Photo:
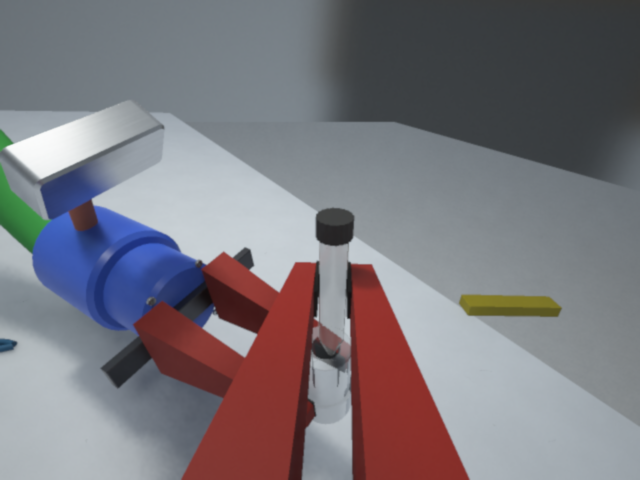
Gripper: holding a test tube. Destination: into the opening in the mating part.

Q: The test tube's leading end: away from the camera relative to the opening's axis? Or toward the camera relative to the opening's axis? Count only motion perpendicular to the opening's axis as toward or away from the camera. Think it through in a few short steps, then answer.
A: Tip at (330,353), opening at (325,346)
Gap along the axis ≈ 2.2 mm
Pushed straight in, it lands at (330,356)
Its miss has a component of 9.3 px toward the camera
Scale that way ≈ 2.07 px/mm
Offset = 9.3 / 2.07 = 4.5 mm
Answer: toward
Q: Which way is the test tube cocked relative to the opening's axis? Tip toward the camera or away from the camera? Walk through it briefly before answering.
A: If it were straight, the test tube would be seen about 33° from end-on
It's seen about 43° from end-on
Its tail end leans 43 - 33 = 10° away from the camera, so its tip points toward the camera
Answer: toward
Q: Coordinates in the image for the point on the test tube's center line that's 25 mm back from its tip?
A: (332,306)
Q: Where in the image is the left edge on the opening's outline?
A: (311,346)
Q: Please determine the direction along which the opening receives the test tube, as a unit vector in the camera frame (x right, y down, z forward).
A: [0.01, 0.76, 0.65]
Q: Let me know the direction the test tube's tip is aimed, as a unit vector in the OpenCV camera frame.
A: [-0.01, 0.86, 0.52]
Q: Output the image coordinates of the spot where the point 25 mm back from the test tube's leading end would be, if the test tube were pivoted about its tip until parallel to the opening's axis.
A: (331,314)
